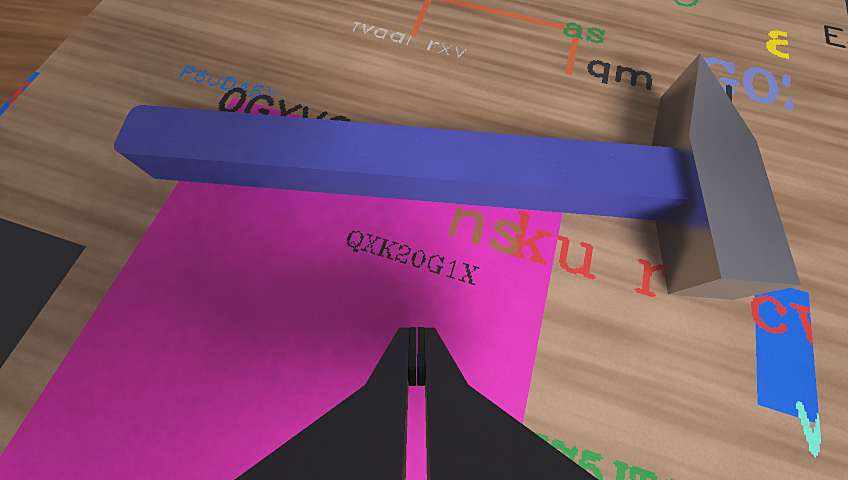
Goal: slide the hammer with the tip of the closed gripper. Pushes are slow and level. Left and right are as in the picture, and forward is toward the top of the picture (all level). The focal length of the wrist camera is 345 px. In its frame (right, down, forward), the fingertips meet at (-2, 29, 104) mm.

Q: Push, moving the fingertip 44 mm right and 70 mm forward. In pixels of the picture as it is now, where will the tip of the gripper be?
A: (536, 142)

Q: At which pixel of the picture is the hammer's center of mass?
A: (665, 187)

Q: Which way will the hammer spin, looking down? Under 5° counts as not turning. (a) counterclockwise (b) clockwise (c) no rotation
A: b

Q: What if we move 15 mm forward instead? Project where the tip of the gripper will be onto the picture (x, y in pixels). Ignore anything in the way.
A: (417, 284)

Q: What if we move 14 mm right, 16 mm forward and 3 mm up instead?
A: (462, 279)

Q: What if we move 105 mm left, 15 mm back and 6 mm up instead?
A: (20, 387)

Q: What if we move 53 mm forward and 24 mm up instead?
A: (418, 138)

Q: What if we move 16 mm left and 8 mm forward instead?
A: (366, 308)
